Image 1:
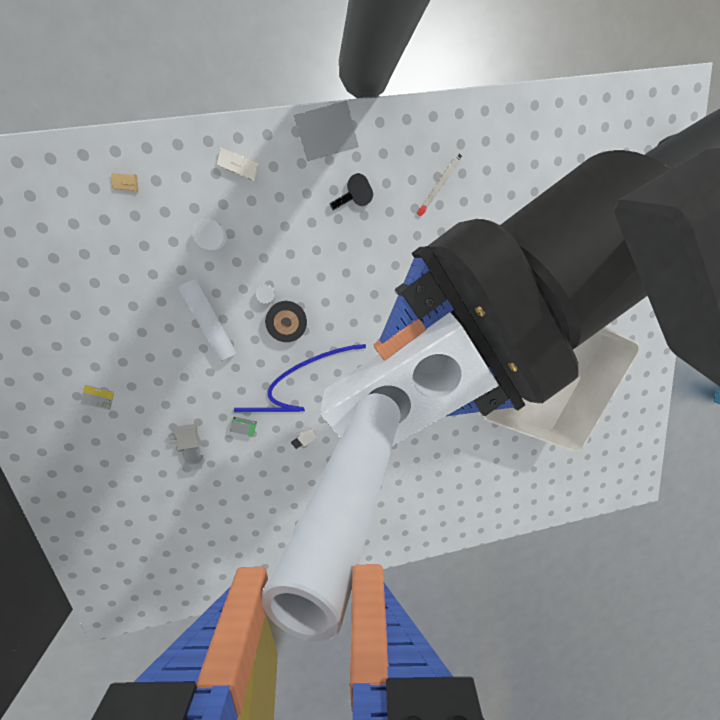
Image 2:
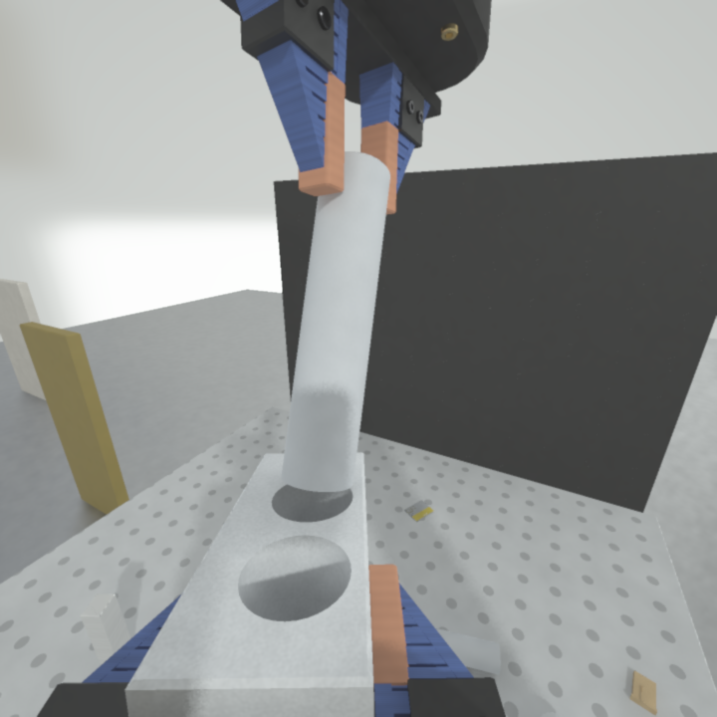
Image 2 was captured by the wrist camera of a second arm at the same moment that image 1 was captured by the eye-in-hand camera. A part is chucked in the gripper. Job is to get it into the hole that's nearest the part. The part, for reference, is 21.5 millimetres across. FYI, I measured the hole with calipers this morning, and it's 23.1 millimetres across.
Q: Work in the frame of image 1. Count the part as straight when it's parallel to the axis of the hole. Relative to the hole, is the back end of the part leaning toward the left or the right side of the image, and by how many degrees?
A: Toward the left side, 15 degrees

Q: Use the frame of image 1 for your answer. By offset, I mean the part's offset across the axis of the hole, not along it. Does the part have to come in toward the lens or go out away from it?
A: in

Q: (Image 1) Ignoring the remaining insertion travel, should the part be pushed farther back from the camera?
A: No.

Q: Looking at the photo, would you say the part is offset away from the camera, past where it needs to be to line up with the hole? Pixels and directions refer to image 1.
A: Yes

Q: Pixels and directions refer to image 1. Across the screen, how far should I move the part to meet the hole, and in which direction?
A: 5 mm to the right
